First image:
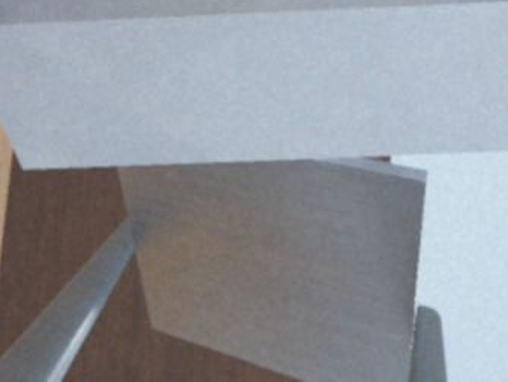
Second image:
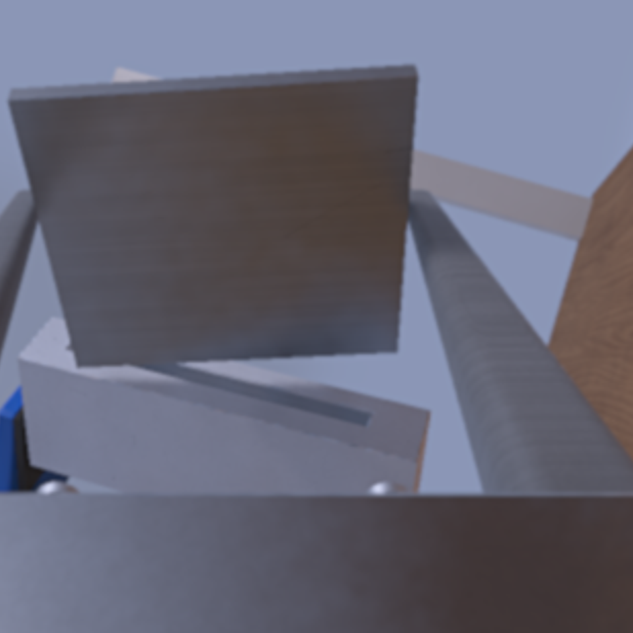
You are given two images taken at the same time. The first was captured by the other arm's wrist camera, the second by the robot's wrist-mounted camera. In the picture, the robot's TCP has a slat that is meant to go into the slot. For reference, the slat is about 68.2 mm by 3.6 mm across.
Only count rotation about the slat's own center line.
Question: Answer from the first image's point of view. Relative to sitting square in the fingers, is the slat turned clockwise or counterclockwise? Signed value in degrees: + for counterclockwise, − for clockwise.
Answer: 0

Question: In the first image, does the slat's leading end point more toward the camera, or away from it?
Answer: Toward
